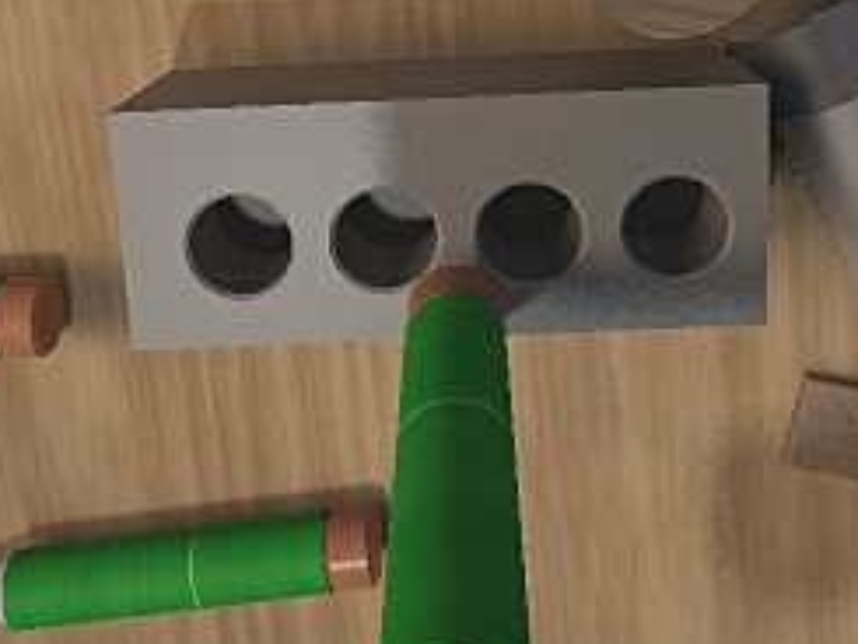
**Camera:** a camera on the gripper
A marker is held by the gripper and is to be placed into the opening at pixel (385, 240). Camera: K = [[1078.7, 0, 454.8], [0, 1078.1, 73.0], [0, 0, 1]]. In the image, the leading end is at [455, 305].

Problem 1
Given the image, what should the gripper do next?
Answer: Tilt the marker's tail end 8° toward the viewer, pivoting on its leading end. Shift the marker 13.0 mm to the left and 8.9 mm toward the viewer. Then push it straight in.
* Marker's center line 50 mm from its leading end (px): [455, 515]
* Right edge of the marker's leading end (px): [497, 309]
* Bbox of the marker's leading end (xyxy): [413, 267, 497, 341]
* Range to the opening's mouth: 18.6 cm
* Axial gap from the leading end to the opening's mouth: 3.0 mm
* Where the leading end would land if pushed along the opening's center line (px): [455, 298]
